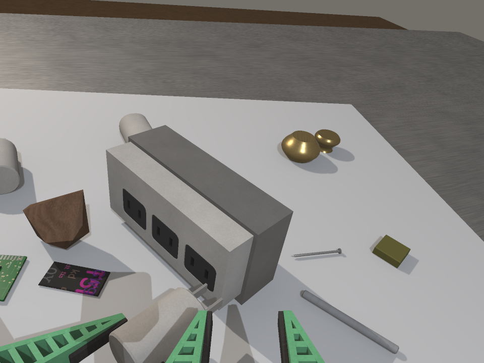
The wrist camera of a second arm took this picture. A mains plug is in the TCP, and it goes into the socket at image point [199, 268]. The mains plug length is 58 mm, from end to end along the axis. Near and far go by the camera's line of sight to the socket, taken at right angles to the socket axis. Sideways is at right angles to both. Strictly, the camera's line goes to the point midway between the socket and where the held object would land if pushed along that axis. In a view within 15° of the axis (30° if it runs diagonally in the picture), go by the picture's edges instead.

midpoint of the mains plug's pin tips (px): [214, 294]
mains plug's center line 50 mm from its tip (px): [138, 350]
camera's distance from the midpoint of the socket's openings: 23.4 cm
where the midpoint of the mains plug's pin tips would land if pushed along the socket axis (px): [221, 288]
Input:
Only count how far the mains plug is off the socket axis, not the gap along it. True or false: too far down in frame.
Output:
True
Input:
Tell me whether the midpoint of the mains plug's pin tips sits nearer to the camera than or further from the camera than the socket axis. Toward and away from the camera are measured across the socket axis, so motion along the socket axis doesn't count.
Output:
nearer
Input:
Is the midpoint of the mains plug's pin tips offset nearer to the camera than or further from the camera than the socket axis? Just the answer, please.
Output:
nearer
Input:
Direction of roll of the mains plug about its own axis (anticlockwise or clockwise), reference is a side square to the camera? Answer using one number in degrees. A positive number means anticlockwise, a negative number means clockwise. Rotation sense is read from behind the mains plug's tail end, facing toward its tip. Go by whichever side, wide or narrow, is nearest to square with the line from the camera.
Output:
26
